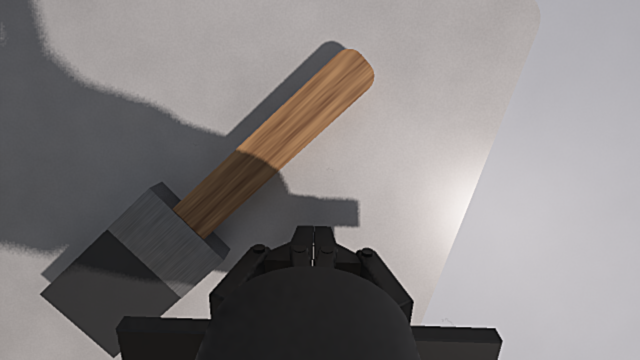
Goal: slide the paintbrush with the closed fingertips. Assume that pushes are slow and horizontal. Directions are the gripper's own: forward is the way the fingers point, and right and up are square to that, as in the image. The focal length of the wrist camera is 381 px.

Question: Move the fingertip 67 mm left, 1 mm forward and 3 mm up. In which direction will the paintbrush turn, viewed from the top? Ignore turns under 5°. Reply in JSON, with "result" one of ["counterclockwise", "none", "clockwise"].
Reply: {"result": "none"}
